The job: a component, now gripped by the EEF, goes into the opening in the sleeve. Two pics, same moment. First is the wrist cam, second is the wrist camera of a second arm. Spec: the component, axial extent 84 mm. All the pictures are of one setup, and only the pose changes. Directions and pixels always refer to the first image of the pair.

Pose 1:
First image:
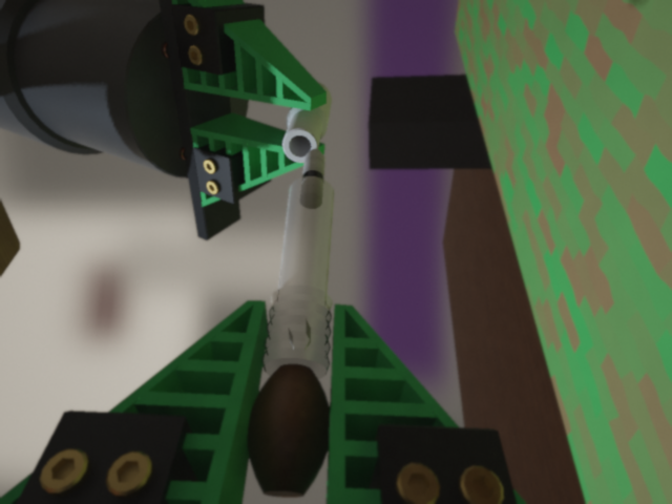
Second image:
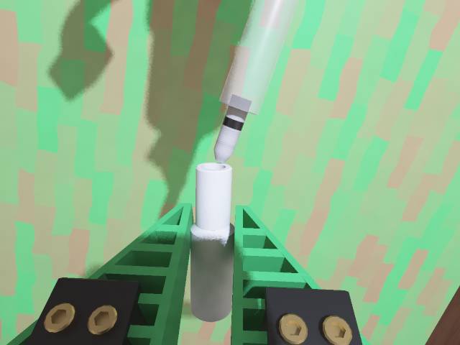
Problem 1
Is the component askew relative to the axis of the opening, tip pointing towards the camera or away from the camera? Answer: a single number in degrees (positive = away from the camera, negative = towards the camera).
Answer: -17
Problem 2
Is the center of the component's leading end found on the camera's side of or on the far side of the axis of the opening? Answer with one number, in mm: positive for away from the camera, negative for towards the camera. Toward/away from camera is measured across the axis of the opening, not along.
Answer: 0.4
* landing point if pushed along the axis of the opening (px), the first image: x=315, y=152
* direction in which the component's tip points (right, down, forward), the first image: [0.03, -0.79, 0.61]

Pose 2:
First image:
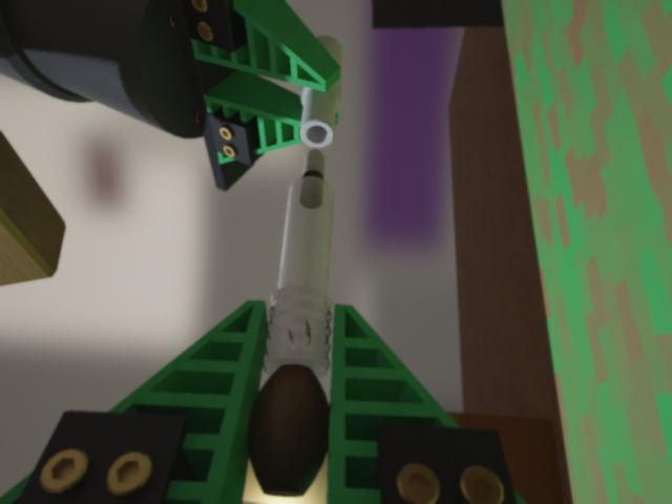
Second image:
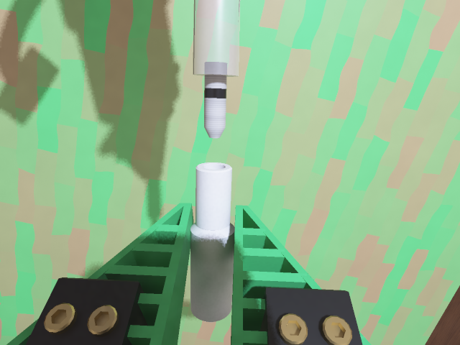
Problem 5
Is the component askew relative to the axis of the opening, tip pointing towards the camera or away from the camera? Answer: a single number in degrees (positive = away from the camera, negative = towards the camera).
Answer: 0
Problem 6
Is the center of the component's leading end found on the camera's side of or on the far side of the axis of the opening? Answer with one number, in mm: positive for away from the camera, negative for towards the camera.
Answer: 0.0
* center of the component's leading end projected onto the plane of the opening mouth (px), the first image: x=317, y=134
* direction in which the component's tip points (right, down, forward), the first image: [0.03, -0.79, 0.61]
